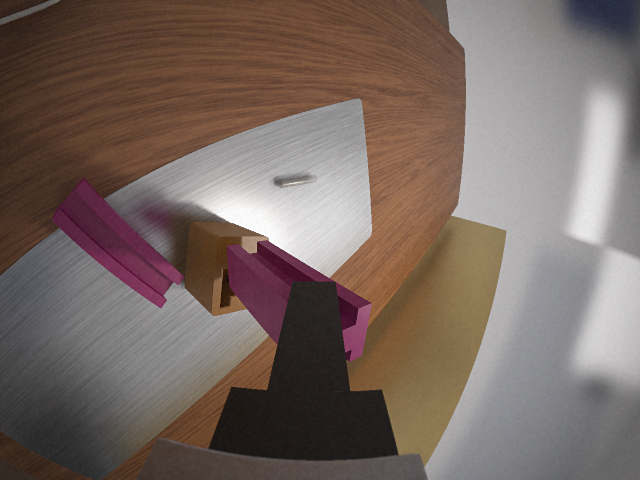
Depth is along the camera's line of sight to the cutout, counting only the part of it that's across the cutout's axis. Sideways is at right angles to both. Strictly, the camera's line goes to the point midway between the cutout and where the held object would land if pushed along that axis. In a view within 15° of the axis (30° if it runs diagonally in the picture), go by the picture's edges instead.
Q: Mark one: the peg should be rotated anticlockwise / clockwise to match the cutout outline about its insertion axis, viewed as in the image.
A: clockwise

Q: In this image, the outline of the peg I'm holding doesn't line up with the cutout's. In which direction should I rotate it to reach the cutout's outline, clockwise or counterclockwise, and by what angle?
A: Clockwise, 11°.

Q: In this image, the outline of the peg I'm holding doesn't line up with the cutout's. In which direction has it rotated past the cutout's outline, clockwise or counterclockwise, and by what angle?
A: Counterclockwise, 11°.

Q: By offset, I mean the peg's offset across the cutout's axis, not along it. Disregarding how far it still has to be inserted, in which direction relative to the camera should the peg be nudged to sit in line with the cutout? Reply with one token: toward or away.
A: away

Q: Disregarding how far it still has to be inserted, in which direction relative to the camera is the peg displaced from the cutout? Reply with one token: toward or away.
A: toward

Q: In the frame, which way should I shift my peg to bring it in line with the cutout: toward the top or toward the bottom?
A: bottom

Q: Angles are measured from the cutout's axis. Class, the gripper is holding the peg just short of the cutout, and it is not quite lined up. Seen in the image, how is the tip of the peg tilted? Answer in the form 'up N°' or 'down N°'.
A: up 8°

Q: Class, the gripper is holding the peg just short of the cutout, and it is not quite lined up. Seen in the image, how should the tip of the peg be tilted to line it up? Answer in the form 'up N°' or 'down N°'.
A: down 8°

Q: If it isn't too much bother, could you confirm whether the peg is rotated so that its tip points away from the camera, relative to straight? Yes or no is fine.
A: Yes
